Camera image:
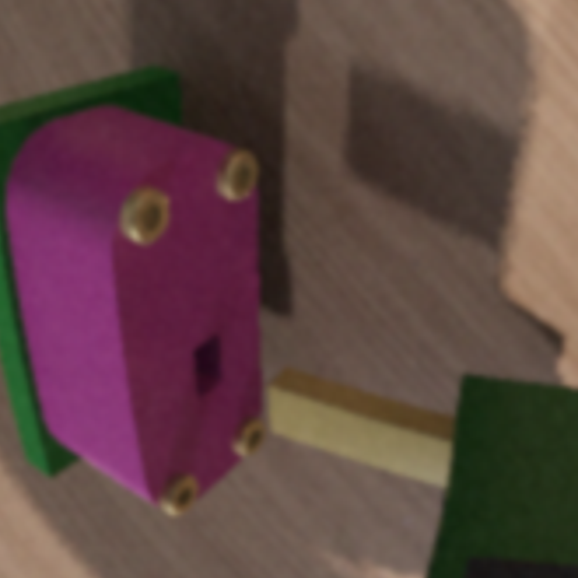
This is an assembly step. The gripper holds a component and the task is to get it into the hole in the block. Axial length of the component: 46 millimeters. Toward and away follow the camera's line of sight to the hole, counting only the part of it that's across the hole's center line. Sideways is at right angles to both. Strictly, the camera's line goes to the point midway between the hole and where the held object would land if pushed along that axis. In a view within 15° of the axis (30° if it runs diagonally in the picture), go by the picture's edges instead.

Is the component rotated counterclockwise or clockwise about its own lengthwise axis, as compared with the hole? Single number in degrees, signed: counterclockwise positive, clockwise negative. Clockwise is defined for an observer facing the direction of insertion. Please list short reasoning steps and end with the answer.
Across its tip, its midline runs from [276, 374] to [279, 421]
Matched to the hole, that would run from [276, 374] to [279, 421]
So it's rolled about 0°
Final answer: 0
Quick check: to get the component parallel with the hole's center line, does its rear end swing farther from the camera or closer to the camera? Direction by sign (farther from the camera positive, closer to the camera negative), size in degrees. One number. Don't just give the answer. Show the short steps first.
If it were straight, the component would be seen about 61° from end-on
It's seen about 66° from end-on
Its rear end leans 66 - 61 = 5° farther from the camera, so its tip points closer to the camera
Final answer: -5
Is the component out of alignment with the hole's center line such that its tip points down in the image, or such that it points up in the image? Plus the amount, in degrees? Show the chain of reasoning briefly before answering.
Tip at [278, 398]
20 mm back along its center line: [409, 440]
If it were straight, that would be at [401, 451]
The difference has a component of 13.2 px up in the image
At about 7.31 px/mm, that's 13.2 / 7.31 = 1.8 mm
Its rear end leans asin(1.8 / 20) = 5° that way, so its tip points down in the image
Final answer: Down, 5°
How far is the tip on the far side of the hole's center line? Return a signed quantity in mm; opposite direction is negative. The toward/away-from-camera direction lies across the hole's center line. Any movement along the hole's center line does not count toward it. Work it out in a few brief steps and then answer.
Tip at [278, 398], hole at [208, 366]
Gap along the axis ≈ 12.9 mm
Pushed straight in, it lands at [209, 365]
Its miss has a component of 0.6 px farther from the camera
Scale that way ≈ 3.79 px/mm
Offset = 0.6 / 3.79 = 0.2 mm
Final answer: 0.2
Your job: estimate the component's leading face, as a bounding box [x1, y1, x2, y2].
[267, 364, 288, 431]
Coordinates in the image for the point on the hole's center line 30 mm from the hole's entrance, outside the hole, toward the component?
[381, 444]
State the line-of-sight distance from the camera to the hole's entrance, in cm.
12.3 cm
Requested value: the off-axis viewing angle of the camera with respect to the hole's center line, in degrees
56°
